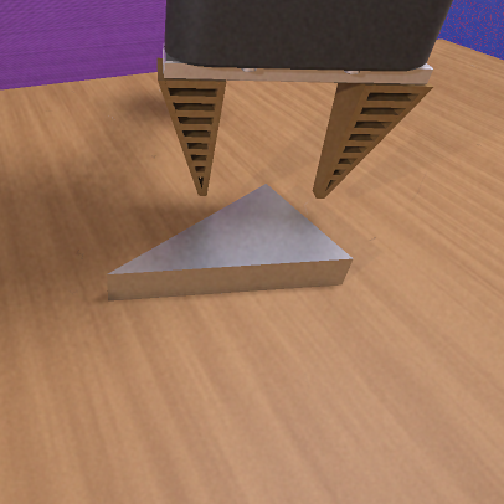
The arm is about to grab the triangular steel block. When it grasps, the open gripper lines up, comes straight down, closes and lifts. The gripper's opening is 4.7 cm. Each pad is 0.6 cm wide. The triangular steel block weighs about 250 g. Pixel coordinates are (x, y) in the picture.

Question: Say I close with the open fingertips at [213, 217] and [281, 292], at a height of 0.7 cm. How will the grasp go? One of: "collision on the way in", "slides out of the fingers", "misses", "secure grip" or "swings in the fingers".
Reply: secure grip
